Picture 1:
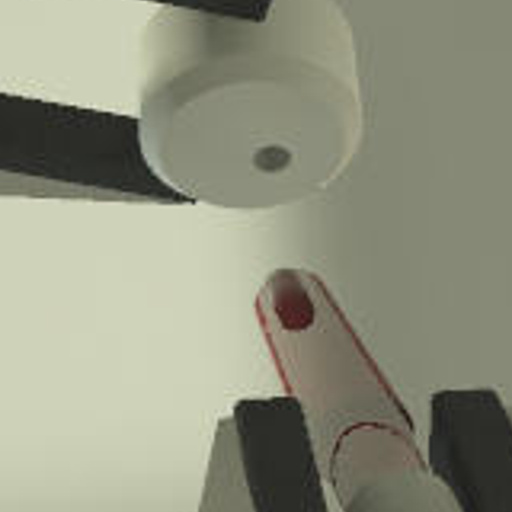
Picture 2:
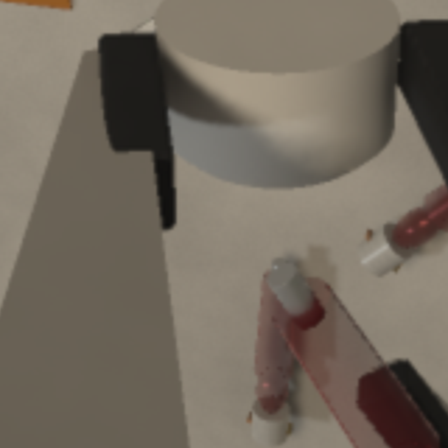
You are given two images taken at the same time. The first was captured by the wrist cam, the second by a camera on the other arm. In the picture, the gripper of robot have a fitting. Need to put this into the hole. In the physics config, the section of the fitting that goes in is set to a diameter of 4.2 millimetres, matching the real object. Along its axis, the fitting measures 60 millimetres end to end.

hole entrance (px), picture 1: x=272, y=159
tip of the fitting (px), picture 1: x=281, y=283
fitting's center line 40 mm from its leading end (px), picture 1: x=369, y=457
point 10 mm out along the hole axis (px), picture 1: x=276, y=220
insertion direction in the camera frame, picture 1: [-0.03, -0.83, 0.55]
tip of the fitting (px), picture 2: x=281, y=274
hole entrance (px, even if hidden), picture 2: x=260, y=124
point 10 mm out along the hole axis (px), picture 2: x=259, y=193
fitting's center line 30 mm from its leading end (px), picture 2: x=382, y=422
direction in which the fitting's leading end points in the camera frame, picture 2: [-0.51, -0.73, -0.45]
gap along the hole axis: 21.8 mm
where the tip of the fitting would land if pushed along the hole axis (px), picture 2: x=283, y=126
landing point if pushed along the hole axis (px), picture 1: x=270, y=143
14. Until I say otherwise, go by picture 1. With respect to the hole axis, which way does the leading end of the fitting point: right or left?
left
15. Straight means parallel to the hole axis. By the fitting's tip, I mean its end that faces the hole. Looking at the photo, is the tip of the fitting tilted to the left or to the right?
To the left.
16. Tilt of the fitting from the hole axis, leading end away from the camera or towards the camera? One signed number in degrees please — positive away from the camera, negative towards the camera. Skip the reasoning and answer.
26
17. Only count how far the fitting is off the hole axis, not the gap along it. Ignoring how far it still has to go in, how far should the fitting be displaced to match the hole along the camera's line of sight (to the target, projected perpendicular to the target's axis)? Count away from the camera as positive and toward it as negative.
+2.9 mm
